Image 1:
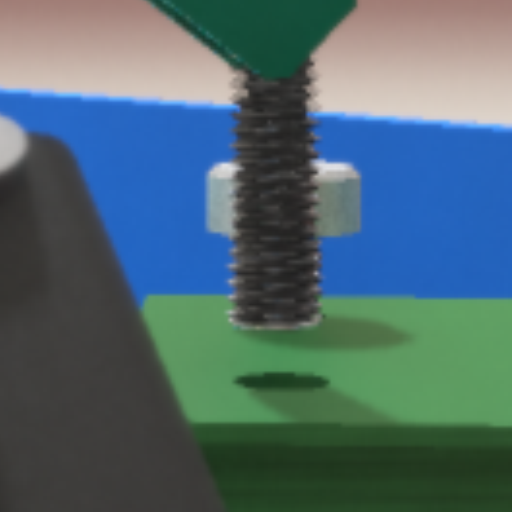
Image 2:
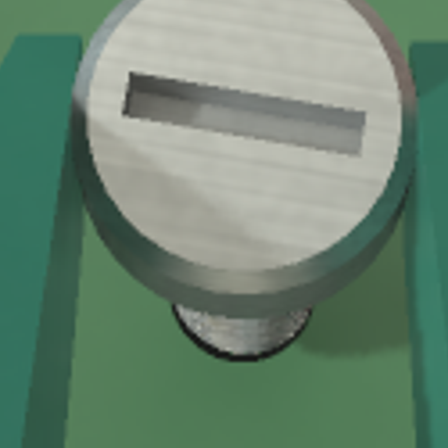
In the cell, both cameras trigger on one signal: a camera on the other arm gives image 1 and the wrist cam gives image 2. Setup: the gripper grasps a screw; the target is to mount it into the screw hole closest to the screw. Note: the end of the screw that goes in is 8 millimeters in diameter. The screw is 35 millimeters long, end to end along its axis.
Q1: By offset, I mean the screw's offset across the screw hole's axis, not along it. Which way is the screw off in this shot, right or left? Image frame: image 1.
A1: It's off to the left.
